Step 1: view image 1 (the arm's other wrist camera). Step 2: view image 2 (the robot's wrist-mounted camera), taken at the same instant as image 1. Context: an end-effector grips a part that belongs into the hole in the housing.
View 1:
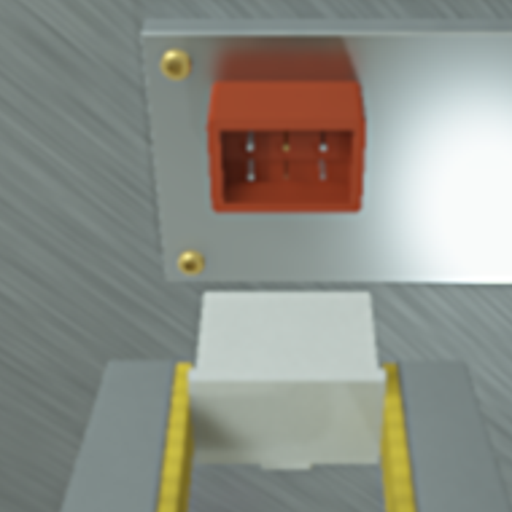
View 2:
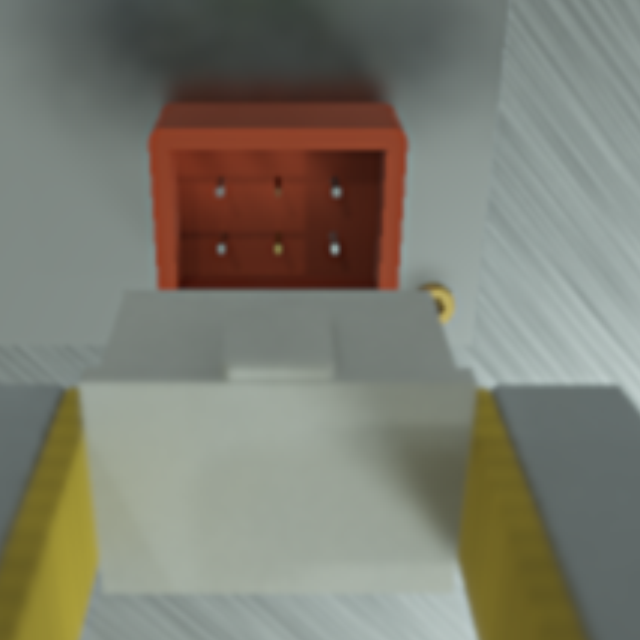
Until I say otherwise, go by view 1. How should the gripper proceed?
It's lined up and straight, so push it straight in.

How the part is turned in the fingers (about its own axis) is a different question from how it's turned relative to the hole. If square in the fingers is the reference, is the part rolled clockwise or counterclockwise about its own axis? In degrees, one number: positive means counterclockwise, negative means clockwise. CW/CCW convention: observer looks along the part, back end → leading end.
0

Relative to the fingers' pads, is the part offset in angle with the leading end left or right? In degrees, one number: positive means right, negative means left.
0
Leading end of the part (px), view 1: (286, 330)
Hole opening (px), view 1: (286, 167)
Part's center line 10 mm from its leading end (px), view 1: (286, 389)
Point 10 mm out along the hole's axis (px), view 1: (286, 204)
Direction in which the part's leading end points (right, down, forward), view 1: [0.00, -0.57, 0.82]
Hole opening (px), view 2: (278, 225)
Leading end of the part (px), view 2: (278, 383)
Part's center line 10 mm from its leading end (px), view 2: (278, 451)
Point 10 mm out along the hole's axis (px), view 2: (278, 257)
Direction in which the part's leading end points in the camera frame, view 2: [0.00, -0.54, 0.84]
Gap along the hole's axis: 37.3 mm
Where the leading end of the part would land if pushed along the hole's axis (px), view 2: (278, 225)
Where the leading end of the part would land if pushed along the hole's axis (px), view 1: (286, 167)
